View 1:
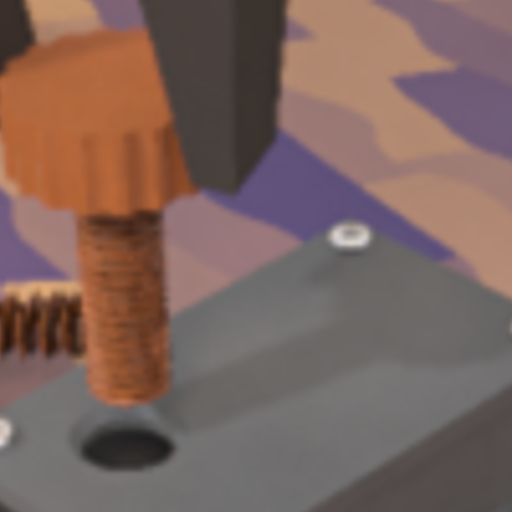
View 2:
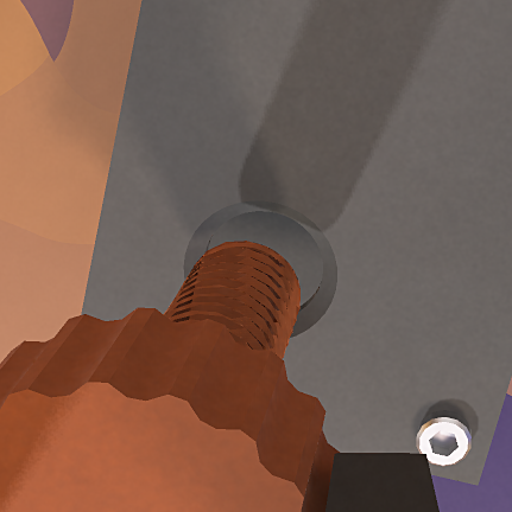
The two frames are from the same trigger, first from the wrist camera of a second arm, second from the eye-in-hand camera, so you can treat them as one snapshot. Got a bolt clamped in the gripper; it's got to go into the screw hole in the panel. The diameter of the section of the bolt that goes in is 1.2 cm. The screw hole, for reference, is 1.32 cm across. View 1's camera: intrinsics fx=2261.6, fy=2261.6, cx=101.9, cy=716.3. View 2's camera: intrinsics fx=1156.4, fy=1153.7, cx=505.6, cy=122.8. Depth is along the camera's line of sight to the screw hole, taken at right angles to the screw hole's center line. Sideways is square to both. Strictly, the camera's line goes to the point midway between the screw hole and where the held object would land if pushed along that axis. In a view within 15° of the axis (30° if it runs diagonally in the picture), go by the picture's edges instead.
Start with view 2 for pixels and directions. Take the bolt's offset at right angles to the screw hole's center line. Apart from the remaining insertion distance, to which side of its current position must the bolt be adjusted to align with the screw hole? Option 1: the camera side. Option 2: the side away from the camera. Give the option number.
2
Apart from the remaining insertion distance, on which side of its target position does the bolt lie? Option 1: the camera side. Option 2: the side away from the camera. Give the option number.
1
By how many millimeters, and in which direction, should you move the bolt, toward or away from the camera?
1 mm away from the camera
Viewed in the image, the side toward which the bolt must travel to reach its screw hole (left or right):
Right
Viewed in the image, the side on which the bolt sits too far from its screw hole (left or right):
Left
